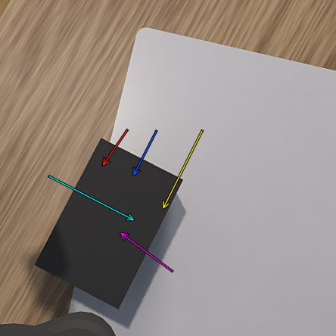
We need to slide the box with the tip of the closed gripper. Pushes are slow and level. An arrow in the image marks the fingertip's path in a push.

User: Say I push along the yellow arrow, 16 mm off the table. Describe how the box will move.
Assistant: It slides, and turns clockwise by about 20° (seen from above).
